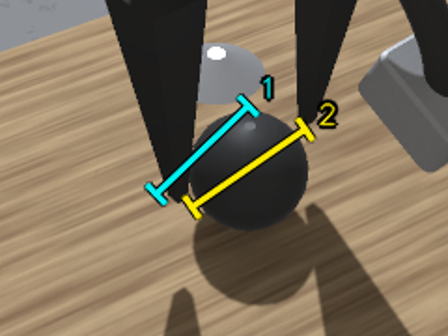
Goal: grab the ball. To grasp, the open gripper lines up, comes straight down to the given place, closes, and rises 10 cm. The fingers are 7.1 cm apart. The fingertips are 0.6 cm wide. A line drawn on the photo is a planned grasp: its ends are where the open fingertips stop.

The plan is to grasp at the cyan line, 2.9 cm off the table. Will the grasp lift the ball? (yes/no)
no
